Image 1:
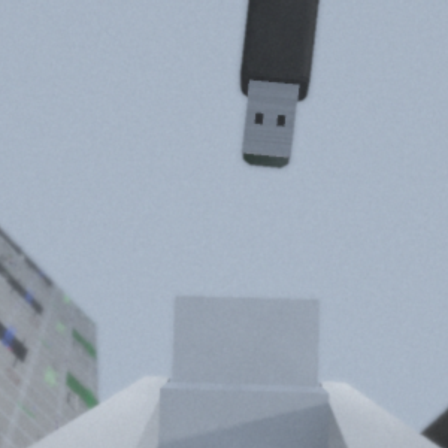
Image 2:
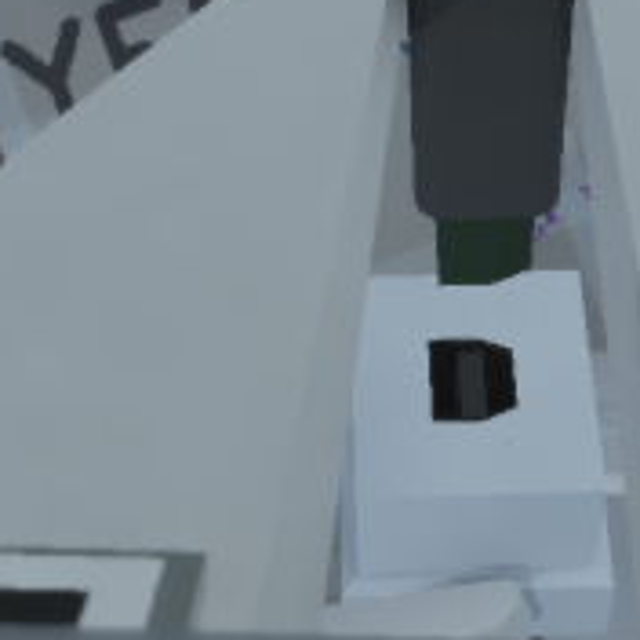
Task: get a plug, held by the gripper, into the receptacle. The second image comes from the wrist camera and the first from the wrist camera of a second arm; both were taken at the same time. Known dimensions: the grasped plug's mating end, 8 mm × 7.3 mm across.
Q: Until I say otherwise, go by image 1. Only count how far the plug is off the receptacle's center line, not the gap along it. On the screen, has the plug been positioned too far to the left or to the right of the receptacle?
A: It has been positioned too far to the right.
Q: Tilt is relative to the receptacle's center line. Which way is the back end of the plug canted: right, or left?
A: It's canted right.
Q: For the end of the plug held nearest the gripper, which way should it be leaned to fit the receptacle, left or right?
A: left
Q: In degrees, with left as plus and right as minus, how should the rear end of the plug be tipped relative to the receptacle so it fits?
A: +5°
